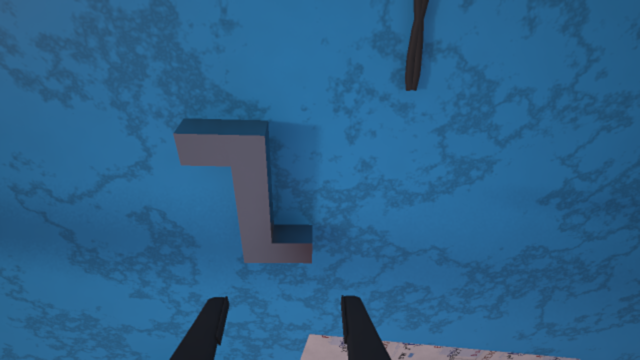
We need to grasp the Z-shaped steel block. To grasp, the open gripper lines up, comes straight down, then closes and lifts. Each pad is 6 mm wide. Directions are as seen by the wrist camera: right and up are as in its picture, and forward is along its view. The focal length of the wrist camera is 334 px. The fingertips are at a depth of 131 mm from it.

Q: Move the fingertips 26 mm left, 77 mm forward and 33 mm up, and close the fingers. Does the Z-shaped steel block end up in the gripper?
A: Yes.

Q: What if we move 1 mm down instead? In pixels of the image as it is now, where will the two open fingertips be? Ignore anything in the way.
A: [228, 302] and [340, 301]

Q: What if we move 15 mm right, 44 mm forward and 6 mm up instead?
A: [280, 258] and [364, 257]

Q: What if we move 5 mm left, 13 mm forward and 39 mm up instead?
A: [224, 198] and [326, 197]
